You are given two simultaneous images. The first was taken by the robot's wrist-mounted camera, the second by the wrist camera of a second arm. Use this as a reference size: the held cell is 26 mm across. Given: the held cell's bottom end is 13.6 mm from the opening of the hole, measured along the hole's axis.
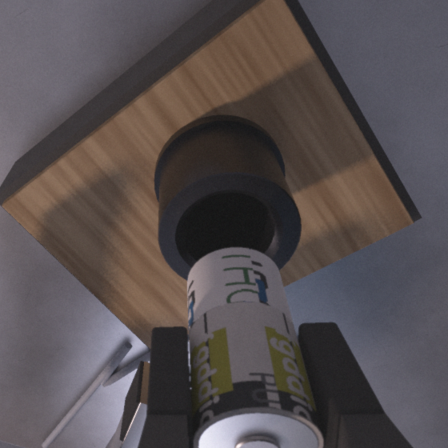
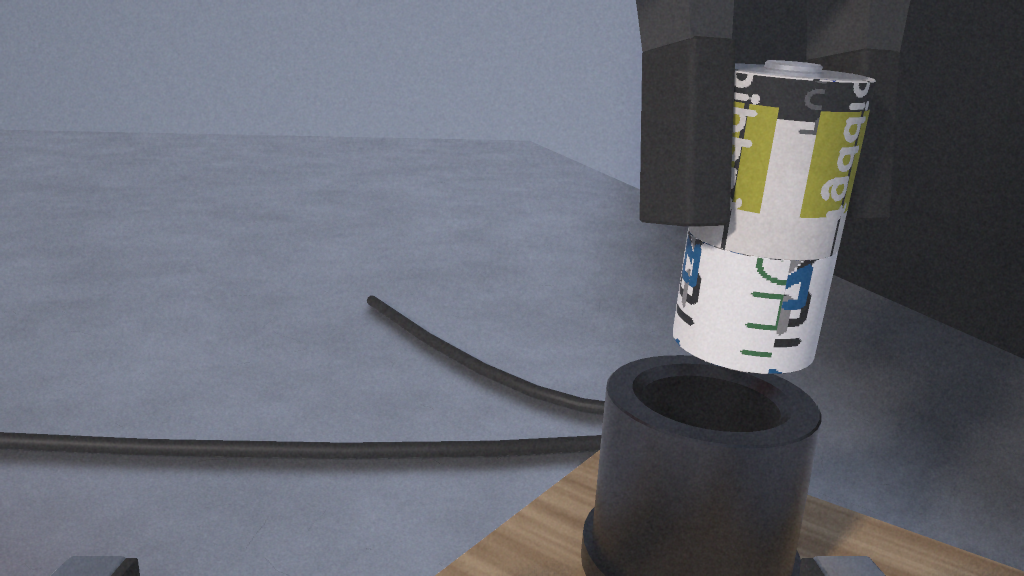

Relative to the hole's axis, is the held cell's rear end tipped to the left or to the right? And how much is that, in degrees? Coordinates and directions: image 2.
right, 2°
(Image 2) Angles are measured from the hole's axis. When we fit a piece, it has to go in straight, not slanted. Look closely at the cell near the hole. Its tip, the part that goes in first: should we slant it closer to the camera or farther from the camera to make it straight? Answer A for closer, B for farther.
A
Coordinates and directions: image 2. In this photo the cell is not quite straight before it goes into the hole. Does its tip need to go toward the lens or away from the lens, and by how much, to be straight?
Toward the lens, 3°
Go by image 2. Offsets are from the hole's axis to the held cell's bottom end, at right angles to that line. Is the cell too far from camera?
No
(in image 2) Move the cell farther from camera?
Yes
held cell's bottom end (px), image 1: (232, 282)
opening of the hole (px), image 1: (228, 236)
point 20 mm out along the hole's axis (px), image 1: (235, 277)
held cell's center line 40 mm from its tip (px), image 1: (250, 404)
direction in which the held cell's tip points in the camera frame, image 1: [0.10, -0.61, 0.79]
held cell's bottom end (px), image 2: (741, 344)
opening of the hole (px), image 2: (711, 394)
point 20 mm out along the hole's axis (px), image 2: (724, 300)
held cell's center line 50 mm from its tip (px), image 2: (792, 70)
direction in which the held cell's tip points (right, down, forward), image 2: [-0.06, 0.93, 0.35]
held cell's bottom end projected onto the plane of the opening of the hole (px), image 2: (731, 409)
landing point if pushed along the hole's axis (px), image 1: (228, 254)
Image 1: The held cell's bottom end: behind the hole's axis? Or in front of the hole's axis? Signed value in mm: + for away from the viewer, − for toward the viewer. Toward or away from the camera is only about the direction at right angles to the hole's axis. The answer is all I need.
6.7
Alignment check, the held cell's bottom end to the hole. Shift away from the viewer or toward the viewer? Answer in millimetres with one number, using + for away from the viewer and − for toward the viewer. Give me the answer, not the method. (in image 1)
-6.7
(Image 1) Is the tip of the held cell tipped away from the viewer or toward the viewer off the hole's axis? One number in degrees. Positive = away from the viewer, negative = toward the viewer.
-3
